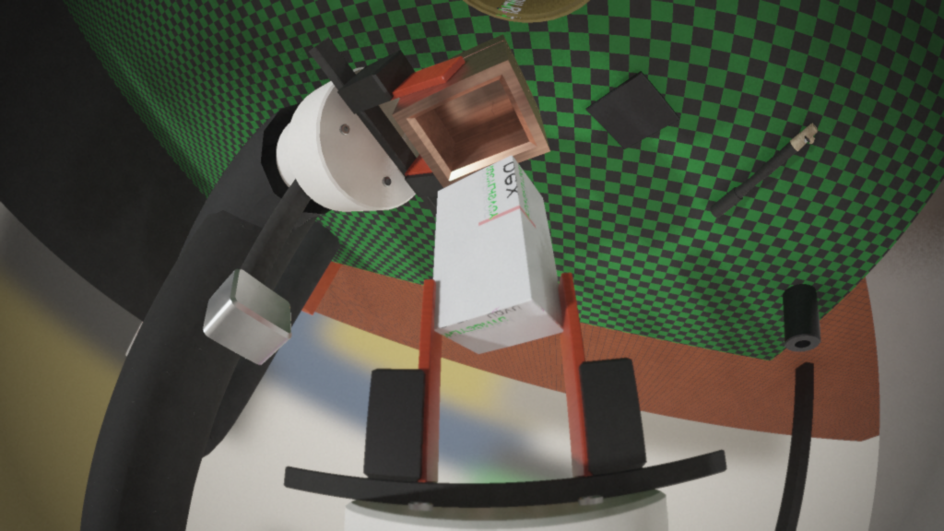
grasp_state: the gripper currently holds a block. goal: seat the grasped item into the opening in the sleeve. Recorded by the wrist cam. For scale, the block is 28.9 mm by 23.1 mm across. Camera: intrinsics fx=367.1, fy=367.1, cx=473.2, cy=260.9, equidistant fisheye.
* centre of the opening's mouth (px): [473, 131]
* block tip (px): [491, 193]
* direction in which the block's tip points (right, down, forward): [-0.02, -0.82, 0.57]
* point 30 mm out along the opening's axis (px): [470, 180]
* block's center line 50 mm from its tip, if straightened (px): [492, 316]
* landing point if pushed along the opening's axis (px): [490, 167]

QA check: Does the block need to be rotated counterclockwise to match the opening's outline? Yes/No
No

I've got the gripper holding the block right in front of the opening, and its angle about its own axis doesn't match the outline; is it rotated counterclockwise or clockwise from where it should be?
It's rotated 6° counterclockwise from where it should be.

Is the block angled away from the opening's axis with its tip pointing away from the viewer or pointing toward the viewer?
toward

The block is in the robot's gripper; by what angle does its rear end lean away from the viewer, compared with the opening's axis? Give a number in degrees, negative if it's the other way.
+6

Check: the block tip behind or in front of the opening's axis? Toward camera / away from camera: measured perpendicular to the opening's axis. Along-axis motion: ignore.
behind

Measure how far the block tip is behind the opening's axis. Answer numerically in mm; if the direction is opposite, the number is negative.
+15.6

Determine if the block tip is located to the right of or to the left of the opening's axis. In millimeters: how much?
right, 6.8 mm

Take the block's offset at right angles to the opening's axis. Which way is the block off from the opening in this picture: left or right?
right

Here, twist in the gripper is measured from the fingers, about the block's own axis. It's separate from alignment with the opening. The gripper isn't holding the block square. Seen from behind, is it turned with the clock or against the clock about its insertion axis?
It's turned against the clock.
